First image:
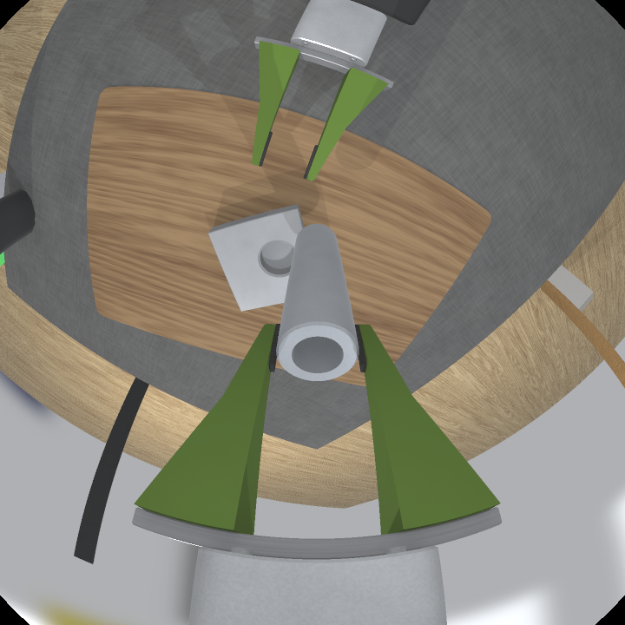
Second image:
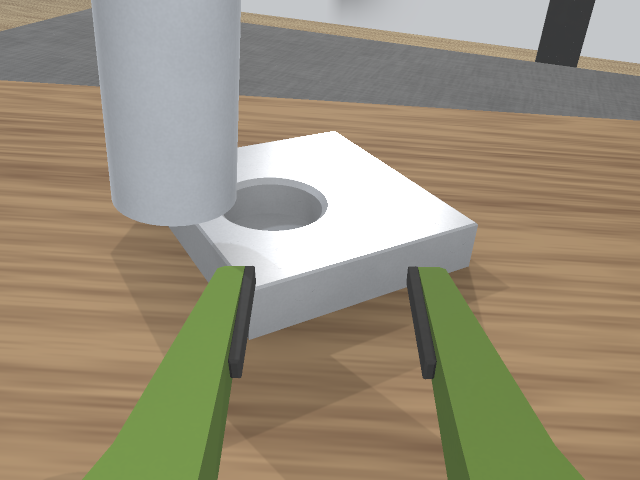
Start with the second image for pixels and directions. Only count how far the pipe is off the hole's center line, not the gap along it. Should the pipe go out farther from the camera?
Yes
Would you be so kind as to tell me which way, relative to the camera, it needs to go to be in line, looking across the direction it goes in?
Away from the camera
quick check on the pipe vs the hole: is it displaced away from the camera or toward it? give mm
toward the camera, 29.6 mm
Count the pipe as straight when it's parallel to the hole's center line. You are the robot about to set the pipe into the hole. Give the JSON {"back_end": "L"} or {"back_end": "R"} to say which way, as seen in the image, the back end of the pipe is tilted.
{"back_end": "R"}
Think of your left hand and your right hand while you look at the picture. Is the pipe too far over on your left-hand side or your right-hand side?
It's too far over on the left-hand side.
